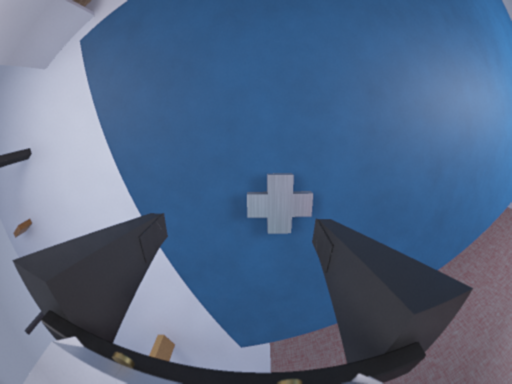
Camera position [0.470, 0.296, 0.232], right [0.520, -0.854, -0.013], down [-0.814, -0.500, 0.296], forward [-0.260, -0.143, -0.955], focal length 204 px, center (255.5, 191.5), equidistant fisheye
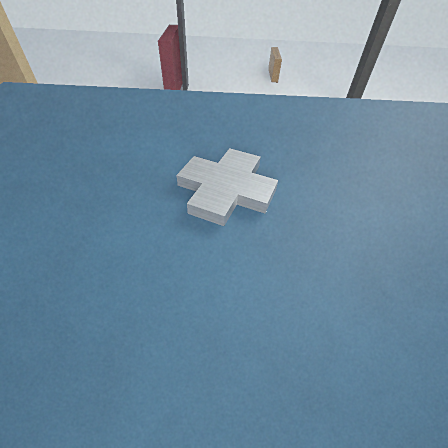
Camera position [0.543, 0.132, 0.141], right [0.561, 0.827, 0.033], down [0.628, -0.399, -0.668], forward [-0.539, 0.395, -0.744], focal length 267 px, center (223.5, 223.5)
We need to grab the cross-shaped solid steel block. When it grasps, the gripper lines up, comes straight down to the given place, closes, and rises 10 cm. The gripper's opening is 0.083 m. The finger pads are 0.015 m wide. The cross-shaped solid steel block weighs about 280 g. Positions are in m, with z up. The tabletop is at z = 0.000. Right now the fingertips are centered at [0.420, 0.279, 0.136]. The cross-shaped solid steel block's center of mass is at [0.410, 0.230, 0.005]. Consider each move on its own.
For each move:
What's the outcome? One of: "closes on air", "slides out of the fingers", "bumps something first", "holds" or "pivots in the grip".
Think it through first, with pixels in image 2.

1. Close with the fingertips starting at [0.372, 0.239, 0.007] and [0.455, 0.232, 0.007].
Open fingertips: [211, 154] and [266, 215]
Their height above the table: 0.007 m
Way in: clear.
The fingers overlap it by 0.003 m from their tips.
Width at the pads: 0.066 m
Once gripped, the pads press on it about 20° from head-on.
Weight: about 280 g
Center of mass: [227, 182], 0.007 m horizontally from the middle of where it's gripped
The pads can hold that.
Answer: holds

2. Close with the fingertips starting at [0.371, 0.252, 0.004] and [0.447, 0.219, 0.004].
Open fingertips: [222, 152] and [243, 218]
Their height above the table: 0.004 m
Way in: clear.
The fingers overlap it by 0.006 m from their tips.
Width at the pads: 0.070 m
Once gripped, the pads press on it about 20° from head-on.
Weight: about 280 g
Center of mass: [227, 182], 0.006 m horizontally from the middle of where it's gripped
The pads can hold that.
Answer: holds

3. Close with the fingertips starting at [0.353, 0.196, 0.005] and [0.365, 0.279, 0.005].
Open fingertips: [157, 160] and [242, 140]
Their height above the table: 0.005 m
Way in: clear.
Between the pads: nothing. They close 0.007 m to the side of it.
Answer: closes on air

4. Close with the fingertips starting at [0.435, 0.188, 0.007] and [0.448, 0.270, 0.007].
Open fingertips: [197, 223] and [298, 190]
Their height above the table: 0.007 m
Way in: clear.
The fingers overlap it by 0.003 m from their tips.
They meet a corner or a slope.
That's too steep for friction to hold.
Answer: slides out of the fingers

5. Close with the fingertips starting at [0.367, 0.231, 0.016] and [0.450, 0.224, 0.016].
Open fingertips: [200, 144] and [253, 205]
Their height above the table: 0.016 m
Way in: clear.
Between the pads: nothing. They close 0.006 m short of it.
Answer: closes on air
